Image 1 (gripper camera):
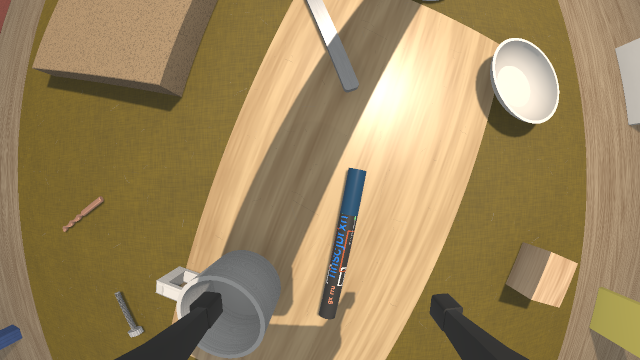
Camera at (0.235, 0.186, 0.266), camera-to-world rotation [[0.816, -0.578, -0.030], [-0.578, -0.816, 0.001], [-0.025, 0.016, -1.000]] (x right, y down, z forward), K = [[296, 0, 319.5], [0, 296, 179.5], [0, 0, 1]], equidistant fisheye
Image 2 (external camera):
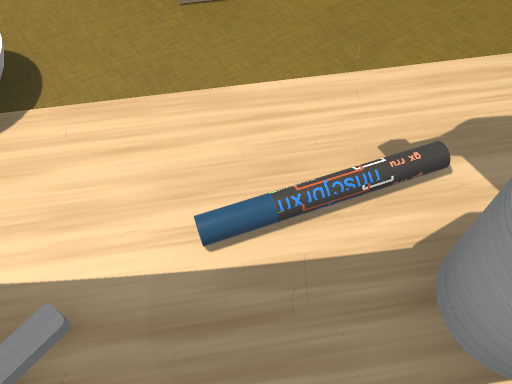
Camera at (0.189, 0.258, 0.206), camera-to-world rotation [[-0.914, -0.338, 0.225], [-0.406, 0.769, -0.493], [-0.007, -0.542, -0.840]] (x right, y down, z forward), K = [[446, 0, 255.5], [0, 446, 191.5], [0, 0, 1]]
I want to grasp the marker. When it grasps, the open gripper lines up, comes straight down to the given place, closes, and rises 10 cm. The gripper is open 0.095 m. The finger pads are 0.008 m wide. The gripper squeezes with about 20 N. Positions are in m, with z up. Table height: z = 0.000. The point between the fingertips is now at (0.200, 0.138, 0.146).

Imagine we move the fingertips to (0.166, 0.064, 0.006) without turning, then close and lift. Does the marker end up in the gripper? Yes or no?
No

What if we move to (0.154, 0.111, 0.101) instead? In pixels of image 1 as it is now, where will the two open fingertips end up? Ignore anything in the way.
(220, 338) and (365, 345)

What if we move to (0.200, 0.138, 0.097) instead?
(249, 270) and (404, 271)

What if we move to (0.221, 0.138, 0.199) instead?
(213, 345) and (532, 328)

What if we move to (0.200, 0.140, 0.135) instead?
(226, 291) and (420, 293)

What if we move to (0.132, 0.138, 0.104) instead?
(172, 321) and (312, 336)

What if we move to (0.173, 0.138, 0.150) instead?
(180, 330) and (381, 342)

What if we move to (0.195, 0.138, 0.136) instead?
(221, 299) and (414, 302)

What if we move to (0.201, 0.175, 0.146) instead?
(177, 236) and (390, 241)
